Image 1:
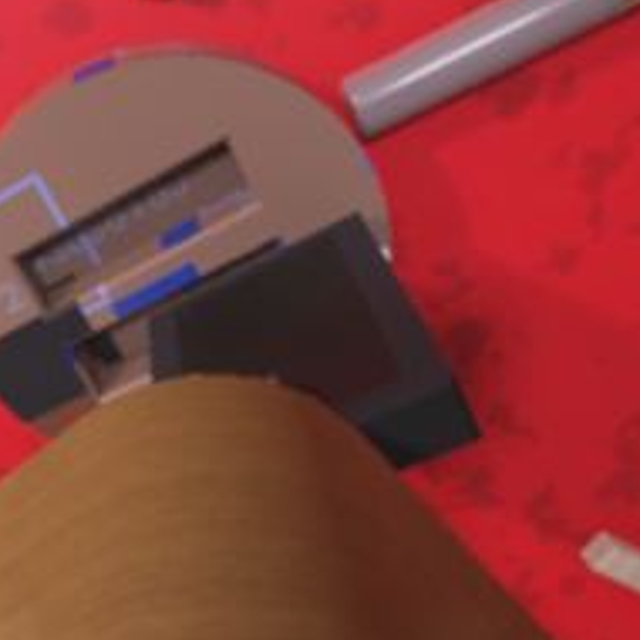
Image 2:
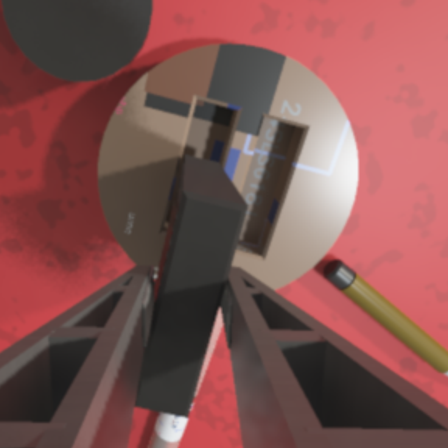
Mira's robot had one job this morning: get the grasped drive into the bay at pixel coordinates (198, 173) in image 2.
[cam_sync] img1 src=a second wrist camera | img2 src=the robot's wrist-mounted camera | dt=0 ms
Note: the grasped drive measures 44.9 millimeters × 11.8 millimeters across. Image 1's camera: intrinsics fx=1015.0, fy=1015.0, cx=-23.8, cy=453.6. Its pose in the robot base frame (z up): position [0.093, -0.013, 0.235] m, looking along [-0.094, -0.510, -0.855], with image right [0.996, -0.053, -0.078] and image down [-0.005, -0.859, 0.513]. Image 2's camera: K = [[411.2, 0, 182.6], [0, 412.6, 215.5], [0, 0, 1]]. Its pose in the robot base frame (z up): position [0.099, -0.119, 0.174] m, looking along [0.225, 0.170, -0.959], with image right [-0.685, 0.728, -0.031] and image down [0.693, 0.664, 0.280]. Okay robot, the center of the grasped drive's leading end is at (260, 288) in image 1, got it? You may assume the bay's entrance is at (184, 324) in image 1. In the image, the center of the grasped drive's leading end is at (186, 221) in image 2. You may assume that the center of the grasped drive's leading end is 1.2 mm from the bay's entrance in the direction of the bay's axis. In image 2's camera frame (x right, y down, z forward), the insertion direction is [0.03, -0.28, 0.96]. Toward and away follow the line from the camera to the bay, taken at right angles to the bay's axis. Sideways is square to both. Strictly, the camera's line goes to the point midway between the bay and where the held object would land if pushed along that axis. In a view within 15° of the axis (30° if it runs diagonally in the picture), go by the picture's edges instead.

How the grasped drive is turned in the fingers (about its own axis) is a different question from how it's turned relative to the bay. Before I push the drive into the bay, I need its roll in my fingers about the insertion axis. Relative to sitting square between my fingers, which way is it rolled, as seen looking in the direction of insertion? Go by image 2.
Clockwise
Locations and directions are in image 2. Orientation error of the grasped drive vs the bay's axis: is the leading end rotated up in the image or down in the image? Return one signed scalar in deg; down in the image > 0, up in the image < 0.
+3
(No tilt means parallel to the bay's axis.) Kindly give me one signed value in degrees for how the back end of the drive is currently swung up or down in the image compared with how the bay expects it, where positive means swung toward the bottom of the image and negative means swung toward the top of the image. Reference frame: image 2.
-3°
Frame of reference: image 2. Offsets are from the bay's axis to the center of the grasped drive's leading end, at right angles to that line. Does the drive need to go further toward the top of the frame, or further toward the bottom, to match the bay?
Further toward the top
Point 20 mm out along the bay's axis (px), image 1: (194, 366)
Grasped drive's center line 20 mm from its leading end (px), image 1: (272, 329)
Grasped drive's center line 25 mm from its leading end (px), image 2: (186, 242)
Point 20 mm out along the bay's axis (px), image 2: (199, 186)
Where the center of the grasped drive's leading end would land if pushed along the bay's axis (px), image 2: (186, 220)
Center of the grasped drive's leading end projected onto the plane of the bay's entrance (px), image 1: (260, 285)
